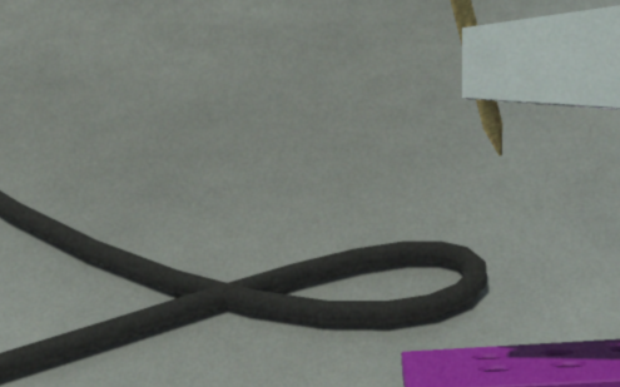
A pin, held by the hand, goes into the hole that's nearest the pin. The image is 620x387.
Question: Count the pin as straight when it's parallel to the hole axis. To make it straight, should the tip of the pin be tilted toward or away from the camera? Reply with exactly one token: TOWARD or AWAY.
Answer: TOWARD

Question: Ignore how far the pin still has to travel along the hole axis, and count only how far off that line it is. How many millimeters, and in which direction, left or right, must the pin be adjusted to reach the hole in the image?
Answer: 2.6 mm, left

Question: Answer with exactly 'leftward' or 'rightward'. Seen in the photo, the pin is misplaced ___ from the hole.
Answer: rightward

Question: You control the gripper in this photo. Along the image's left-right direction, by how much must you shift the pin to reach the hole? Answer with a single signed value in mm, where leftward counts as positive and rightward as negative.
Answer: +2.6 mm

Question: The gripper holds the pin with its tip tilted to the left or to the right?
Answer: The tip is tilted to the right.

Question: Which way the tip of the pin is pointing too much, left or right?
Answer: It points too much to the right.
